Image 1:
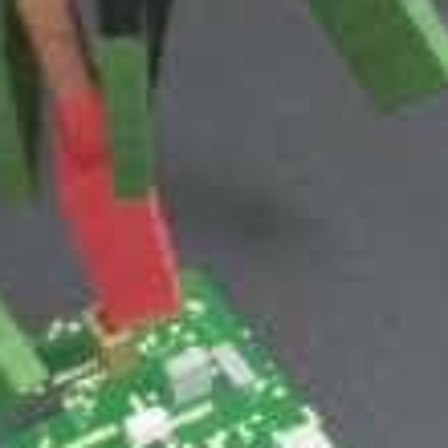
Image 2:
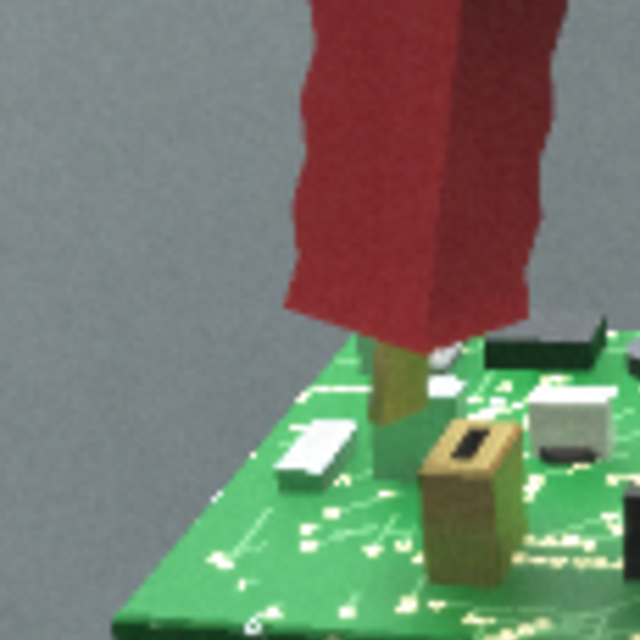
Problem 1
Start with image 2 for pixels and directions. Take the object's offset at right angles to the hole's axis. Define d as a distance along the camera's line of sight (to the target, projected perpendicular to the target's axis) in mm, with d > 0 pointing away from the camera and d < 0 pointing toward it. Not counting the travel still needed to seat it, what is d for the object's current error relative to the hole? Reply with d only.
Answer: 5.2
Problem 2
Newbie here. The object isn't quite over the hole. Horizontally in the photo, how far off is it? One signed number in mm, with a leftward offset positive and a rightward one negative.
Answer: +5.1 mm
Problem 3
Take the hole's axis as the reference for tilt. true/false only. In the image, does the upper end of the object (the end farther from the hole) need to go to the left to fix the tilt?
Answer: true
